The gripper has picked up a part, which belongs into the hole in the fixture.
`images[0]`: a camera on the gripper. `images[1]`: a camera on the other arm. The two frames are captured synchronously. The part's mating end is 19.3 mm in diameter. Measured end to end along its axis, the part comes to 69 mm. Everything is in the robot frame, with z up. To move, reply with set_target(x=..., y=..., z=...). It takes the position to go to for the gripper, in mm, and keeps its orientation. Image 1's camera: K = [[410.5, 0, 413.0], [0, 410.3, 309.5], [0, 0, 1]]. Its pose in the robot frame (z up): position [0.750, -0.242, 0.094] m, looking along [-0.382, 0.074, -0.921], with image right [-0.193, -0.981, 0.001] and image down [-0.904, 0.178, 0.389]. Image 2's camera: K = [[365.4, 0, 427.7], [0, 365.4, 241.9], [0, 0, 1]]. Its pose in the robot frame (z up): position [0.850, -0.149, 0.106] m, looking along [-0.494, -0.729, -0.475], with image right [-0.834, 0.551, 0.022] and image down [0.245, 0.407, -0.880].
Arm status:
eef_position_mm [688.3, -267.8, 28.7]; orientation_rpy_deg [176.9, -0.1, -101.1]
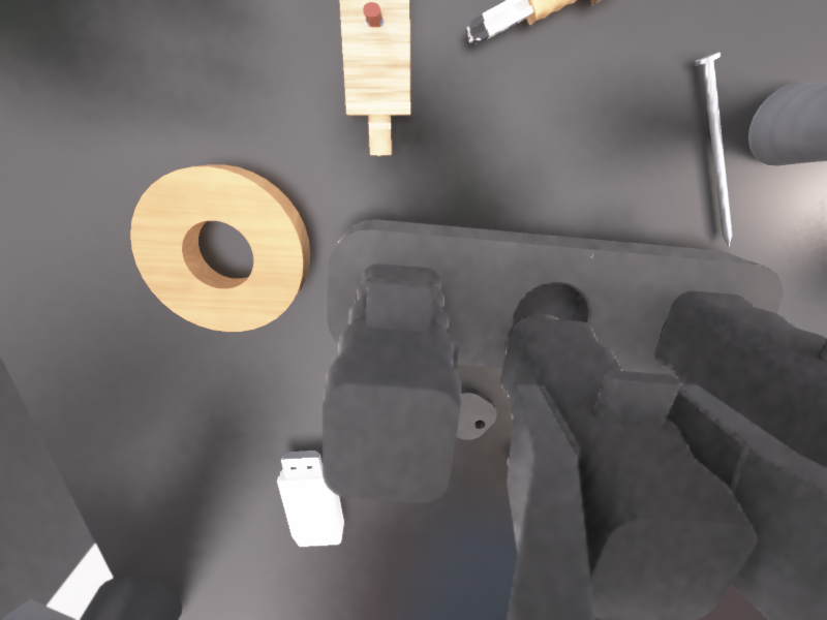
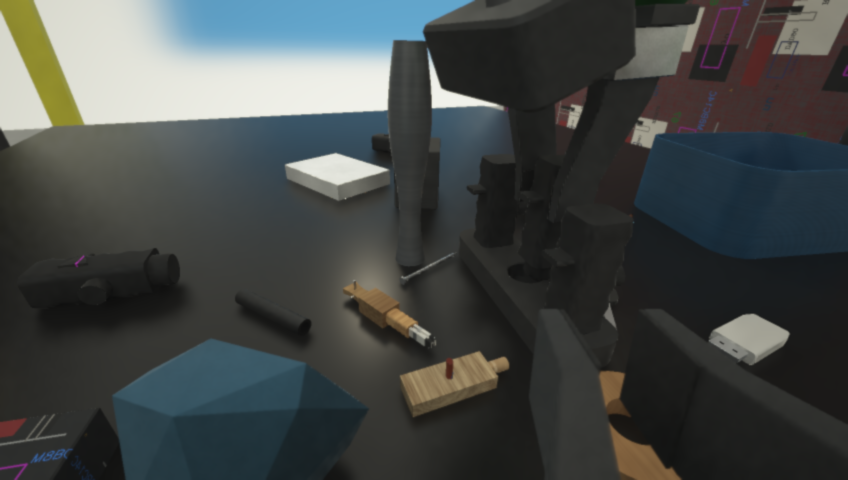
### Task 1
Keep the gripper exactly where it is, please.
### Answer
set_target(x=688.3, y=-267.8, z=28.7)

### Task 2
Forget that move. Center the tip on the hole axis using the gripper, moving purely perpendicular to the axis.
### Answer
set_target(x=693.9, y=-273.3, z=28.7)
